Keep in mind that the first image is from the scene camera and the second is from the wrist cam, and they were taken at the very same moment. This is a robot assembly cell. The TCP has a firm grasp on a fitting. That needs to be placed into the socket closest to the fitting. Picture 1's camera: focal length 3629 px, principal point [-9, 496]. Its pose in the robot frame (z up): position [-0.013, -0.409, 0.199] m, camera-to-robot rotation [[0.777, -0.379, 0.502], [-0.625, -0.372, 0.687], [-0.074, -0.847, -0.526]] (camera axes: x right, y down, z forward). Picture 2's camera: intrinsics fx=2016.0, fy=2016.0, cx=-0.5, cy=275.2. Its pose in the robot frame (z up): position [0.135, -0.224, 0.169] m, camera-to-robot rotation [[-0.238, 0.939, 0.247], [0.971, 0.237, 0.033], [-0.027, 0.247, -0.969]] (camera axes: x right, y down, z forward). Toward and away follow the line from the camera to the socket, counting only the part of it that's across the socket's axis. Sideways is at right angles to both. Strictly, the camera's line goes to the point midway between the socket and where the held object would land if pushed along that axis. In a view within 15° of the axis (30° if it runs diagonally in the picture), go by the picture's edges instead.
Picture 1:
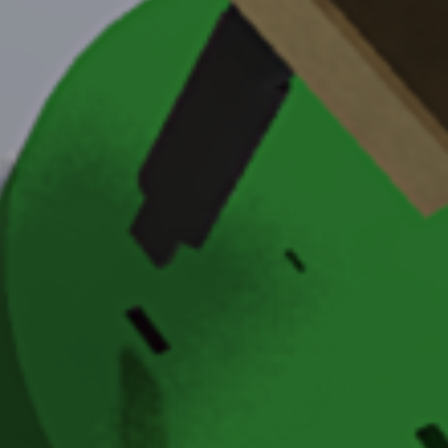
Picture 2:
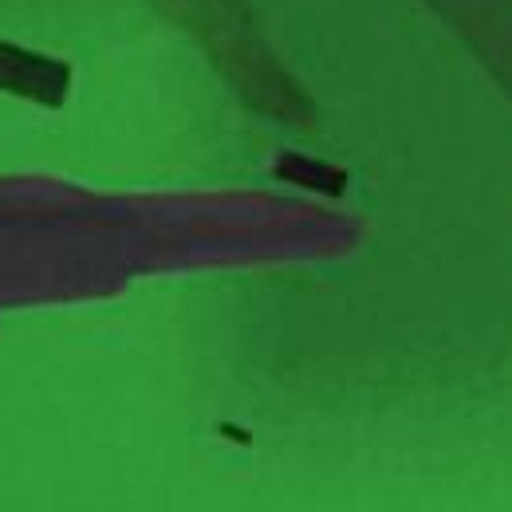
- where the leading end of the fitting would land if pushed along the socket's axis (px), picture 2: [370, 215]

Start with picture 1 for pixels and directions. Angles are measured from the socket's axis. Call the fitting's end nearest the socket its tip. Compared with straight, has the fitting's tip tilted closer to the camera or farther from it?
Farther from the camera.

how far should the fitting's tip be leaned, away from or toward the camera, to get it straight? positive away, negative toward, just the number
-2°
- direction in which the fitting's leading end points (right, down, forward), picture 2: [0.55, -0.05, 0.83]
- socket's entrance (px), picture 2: [310, 173]

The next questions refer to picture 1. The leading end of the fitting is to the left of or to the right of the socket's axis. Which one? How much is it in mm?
3.3 mm left

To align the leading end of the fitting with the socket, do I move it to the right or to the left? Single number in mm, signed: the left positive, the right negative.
-3.3
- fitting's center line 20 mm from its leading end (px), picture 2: [155, 230]
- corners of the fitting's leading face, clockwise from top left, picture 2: [297, 196], [368, 219], [360, 244], [290, 221]
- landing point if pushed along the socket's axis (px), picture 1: [127, 285]
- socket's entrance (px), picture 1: [147, 330]
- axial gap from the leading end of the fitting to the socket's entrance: 5.8 mm
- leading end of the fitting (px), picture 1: [149, 247]
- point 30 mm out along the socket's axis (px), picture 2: [38, 195]

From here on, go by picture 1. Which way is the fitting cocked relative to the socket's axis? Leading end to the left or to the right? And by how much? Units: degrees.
1° right

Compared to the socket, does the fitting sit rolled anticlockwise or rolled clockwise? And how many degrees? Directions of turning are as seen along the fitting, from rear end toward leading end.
1° anticlockwise
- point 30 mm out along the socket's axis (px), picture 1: [270, 119]

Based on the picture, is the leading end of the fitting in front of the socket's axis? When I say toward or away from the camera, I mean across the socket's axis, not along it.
no
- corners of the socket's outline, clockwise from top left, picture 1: [122, 312], [139, 304], [172, 348], [155, 356]
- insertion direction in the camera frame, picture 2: [0.56, -0.08, 0.83]
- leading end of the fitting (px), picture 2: [329, 220]
